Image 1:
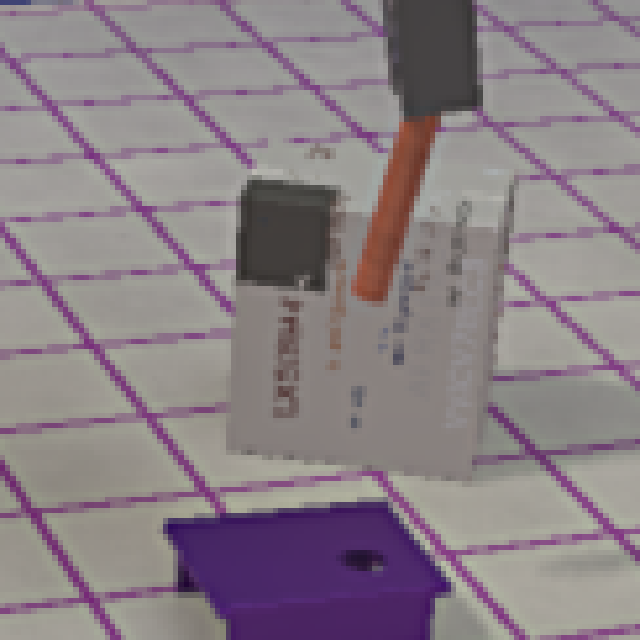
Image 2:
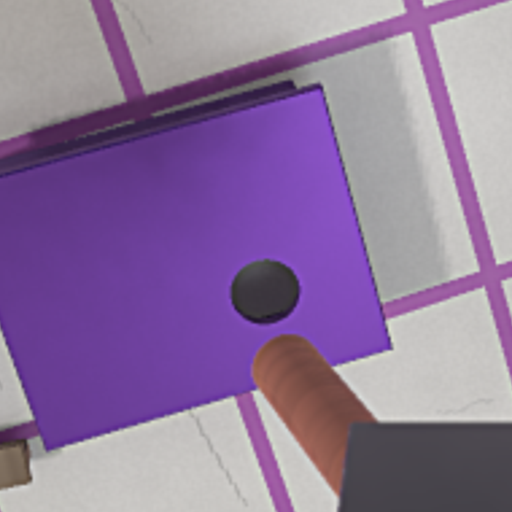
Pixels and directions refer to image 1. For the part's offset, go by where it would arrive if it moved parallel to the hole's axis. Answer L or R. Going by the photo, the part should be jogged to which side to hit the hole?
R

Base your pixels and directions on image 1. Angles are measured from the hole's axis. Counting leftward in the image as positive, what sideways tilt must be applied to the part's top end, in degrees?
11.5°

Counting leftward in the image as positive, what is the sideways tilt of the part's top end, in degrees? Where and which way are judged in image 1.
-11.5°

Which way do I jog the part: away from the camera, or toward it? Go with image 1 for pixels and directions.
toward

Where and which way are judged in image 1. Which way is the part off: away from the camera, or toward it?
away
